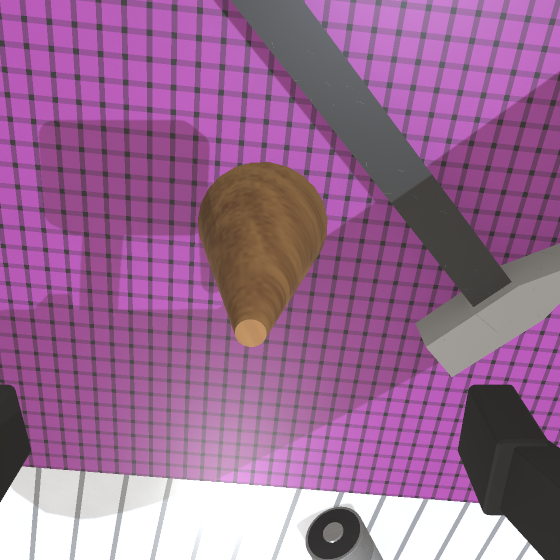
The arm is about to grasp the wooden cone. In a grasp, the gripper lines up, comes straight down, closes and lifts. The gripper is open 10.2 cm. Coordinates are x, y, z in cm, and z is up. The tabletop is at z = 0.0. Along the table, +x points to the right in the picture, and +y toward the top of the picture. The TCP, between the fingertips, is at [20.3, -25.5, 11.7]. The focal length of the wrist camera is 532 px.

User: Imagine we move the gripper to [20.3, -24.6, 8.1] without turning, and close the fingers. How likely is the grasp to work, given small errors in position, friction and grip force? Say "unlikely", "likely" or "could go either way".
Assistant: likely

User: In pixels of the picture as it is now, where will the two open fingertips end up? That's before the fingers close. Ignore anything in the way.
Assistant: [72, 312] and [427, 312]
